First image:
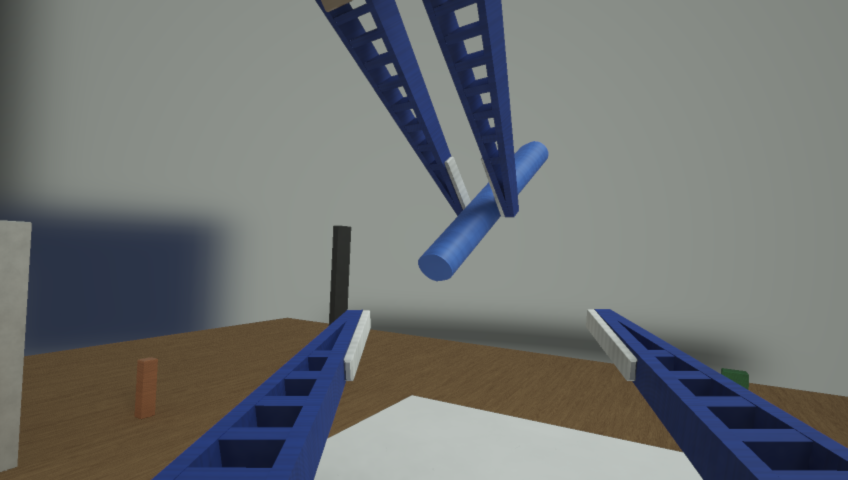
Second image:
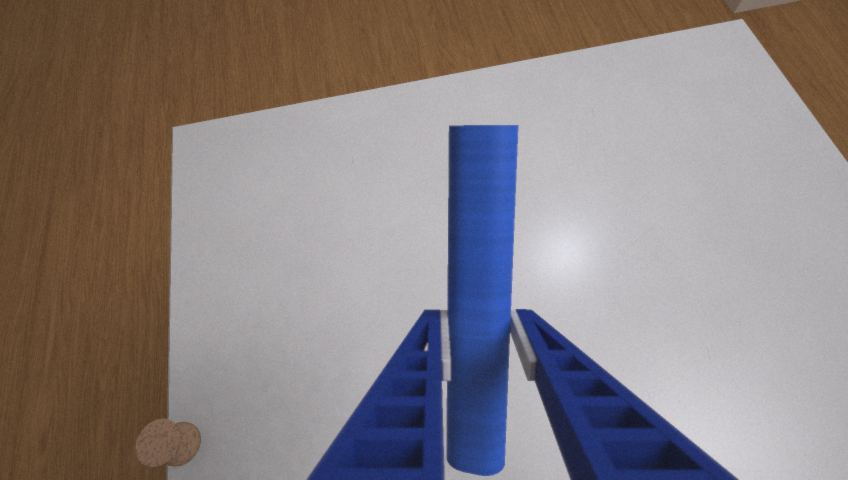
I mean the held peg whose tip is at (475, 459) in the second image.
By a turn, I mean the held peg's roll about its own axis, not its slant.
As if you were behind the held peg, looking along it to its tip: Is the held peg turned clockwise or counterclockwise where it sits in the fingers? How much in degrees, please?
clockwise, 15.8°
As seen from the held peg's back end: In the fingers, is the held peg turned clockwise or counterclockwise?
clockwise
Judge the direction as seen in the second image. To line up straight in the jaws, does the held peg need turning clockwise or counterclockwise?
counterclockwise
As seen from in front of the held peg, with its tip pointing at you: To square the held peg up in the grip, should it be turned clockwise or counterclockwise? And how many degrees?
clockwise, 15.8°
